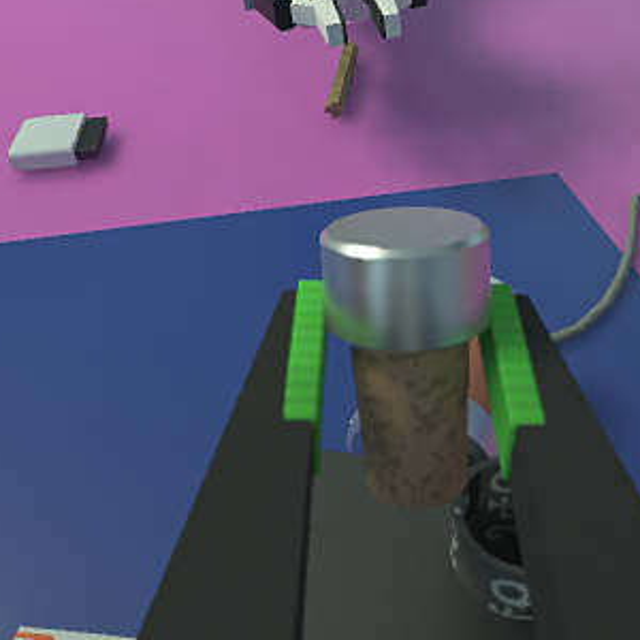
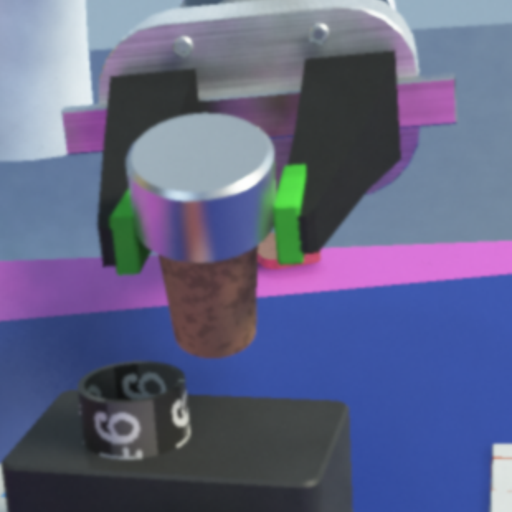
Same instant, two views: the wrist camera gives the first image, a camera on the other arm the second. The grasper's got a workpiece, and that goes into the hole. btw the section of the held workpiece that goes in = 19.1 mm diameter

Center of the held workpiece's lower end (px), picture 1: (416, 477)
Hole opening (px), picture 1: (518, 511)
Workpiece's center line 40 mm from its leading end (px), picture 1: (404, 245)
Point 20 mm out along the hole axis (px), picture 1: (528, 432)
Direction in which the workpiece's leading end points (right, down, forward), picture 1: [0.06, 0.99, 0.13]
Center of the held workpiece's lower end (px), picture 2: (215, 330)
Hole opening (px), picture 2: (131, 381)
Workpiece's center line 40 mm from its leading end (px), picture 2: (200, 166)
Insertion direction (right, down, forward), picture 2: [0.09, 0.93, 0.36]
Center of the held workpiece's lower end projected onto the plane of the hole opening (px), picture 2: (218, 377)
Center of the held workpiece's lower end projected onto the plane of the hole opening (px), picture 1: (415, 516)
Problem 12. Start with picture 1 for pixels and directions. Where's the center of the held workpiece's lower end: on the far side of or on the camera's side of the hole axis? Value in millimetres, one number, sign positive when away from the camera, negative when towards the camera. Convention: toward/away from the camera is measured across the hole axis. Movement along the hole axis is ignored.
-4.3
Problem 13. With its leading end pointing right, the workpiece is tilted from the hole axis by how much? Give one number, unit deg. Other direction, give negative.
6
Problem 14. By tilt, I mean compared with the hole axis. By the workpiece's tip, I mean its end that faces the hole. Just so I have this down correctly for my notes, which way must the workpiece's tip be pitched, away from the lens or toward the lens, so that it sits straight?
Away
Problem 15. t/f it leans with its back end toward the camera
false
